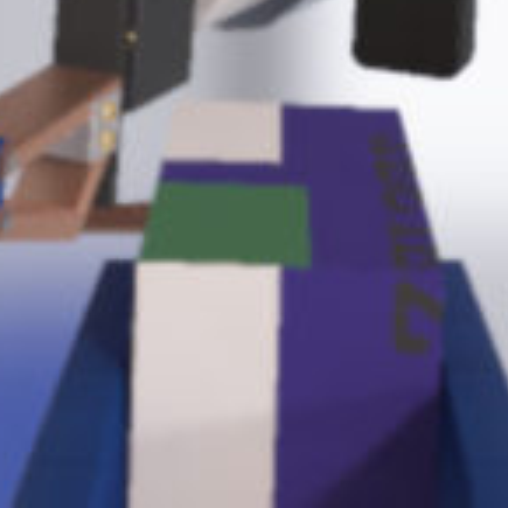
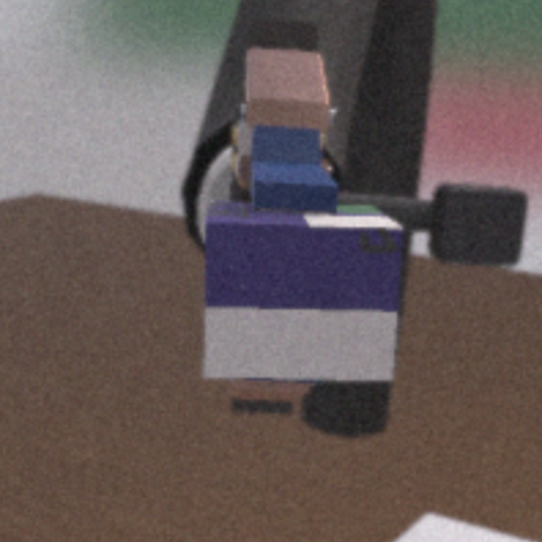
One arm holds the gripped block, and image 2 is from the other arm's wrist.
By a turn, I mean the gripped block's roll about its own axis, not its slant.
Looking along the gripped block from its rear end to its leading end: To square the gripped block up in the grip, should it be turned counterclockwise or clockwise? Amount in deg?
Counterclockwise, 2°
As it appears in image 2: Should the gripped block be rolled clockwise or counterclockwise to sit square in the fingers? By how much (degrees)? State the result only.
Clockwise, 2°
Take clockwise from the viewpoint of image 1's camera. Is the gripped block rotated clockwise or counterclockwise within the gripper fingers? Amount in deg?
Clockwise, 2°
